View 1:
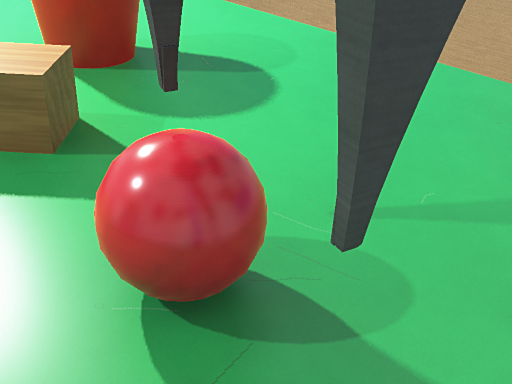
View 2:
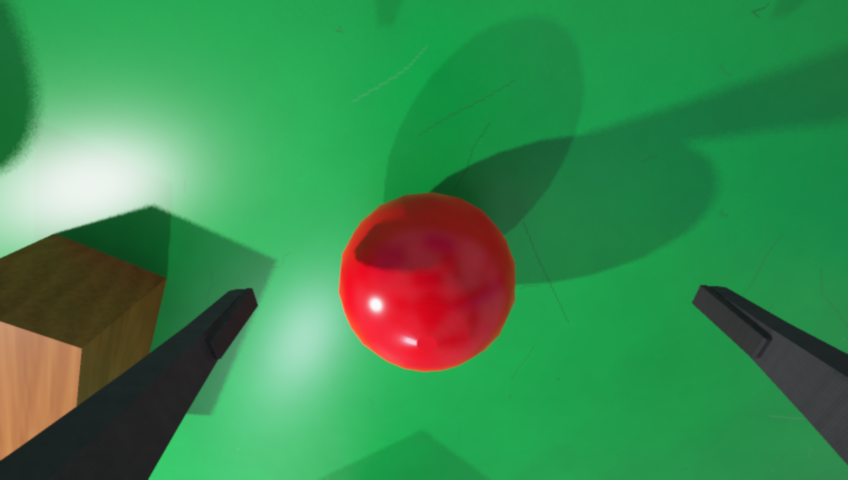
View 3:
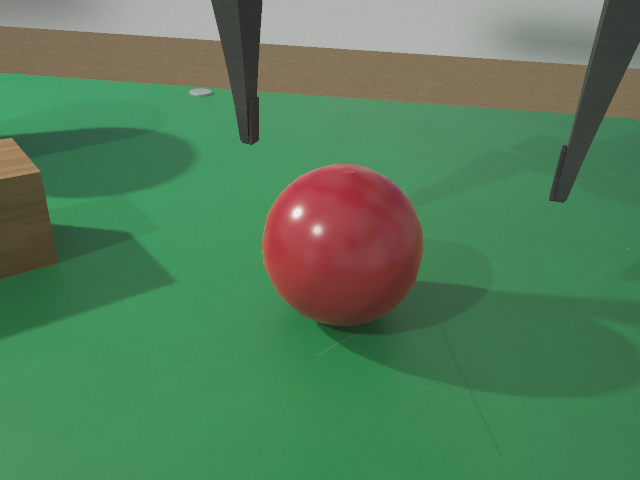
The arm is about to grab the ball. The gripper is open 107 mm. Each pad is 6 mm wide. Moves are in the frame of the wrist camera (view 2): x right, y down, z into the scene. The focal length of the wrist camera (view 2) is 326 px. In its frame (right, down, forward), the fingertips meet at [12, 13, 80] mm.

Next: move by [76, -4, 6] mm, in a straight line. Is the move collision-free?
No

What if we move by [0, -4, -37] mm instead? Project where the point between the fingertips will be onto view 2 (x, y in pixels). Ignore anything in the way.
[515, 315]

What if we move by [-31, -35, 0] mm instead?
[346, 151]
